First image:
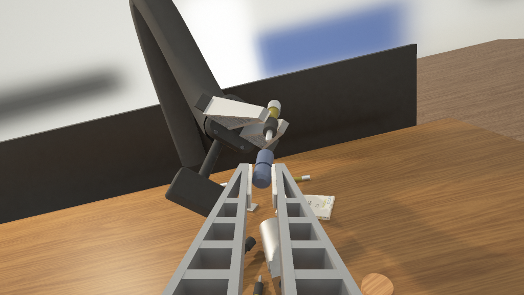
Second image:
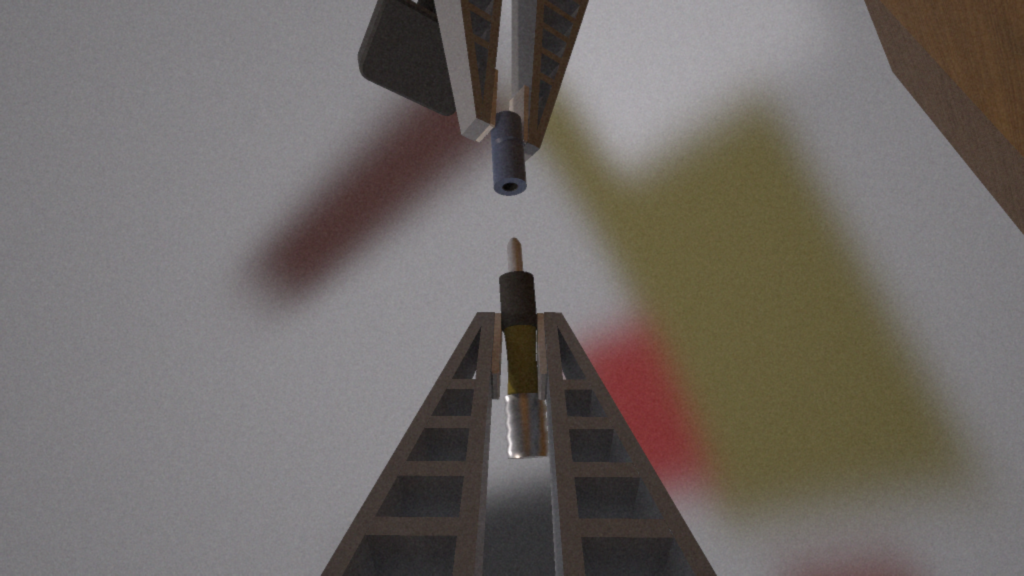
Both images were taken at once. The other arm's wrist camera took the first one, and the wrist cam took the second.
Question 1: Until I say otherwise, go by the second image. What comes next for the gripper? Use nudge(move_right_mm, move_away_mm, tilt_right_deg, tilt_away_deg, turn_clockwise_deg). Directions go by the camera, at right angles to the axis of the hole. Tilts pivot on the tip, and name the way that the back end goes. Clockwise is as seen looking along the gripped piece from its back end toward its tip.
nudge(0.0, 0.1, 0, 0, 0)
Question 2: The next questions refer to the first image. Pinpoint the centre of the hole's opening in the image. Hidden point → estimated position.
(265, 156)
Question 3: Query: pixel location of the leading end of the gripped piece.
(268, 141)
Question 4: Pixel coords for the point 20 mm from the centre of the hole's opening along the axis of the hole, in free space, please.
(268, 138)
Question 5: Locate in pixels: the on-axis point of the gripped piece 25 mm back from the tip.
(271, 122)
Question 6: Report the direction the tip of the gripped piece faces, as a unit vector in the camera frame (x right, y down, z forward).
[-0.11, 0.53, -0.84]
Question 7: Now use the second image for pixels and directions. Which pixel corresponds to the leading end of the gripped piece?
(513, 239)
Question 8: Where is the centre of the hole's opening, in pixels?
(510, 187)
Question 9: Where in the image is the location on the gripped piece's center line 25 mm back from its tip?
(519, 328)
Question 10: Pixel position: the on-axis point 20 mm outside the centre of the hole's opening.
(514, 251)
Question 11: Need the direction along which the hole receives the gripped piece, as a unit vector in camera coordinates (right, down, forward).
[-0.06, -0.93, 0.36]
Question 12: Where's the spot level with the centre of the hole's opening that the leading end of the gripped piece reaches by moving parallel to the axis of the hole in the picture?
(510, 186)
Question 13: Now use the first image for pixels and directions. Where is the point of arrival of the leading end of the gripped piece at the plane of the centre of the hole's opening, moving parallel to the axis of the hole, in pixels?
(265, 156)
